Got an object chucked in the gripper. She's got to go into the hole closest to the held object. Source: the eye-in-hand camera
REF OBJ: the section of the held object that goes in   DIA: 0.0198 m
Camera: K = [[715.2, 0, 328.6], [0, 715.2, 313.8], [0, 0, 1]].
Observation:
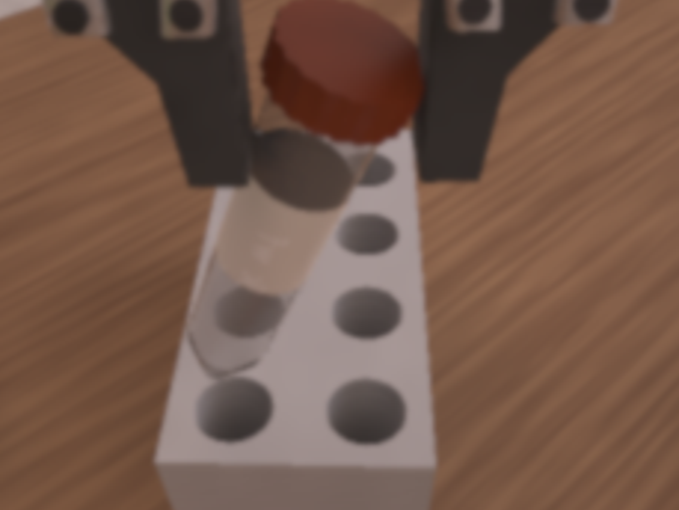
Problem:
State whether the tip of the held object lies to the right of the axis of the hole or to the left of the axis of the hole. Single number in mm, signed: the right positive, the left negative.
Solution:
-3.1
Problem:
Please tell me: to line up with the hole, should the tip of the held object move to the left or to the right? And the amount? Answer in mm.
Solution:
3.1 mm right
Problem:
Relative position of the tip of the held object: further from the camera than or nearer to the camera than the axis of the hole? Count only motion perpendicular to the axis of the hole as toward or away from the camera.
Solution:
Further
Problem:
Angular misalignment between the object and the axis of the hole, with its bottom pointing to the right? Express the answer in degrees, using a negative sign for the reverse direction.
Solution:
-18
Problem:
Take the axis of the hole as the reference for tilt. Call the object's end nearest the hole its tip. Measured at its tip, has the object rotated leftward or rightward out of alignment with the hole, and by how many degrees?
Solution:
Leftward, 18°
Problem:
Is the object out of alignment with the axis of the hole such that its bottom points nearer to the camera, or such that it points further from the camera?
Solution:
Further
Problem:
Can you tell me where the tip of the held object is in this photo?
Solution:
(213, 371)
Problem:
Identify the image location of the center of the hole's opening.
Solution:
(233, 408)
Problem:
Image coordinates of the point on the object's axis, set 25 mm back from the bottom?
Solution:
(236, 317)
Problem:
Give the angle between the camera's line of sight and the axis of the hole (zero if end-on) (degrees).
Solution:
36
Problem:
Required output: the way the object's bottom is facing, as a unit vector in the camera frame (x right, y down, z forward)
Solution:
[-0.34, 0.55, 0.77]
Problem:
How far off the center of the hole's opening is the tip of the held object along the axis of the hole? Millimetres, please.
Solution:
12.1 mm
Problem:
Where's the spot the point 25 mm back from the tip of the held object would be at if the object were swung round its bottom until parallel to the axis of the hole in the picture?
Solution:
(197, 303)
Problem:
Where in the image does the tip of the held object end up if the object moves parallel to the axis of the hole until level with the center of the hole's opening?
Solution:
(219, 399)
